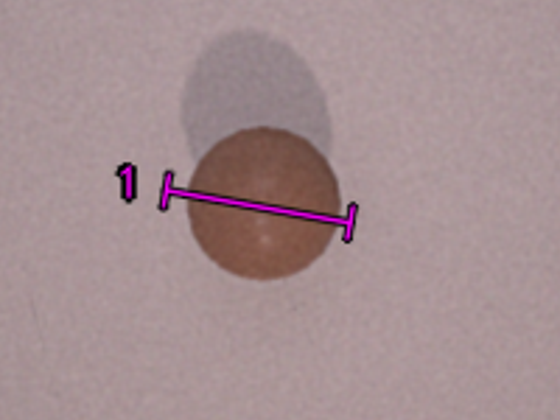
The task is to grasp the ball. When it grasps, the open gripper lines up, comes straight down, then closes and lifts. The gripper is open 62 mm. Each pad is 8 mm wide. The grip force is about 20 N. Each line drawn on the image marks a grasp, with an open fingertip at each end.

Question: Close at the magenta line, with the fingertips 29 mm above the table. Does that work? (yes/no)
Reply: yes
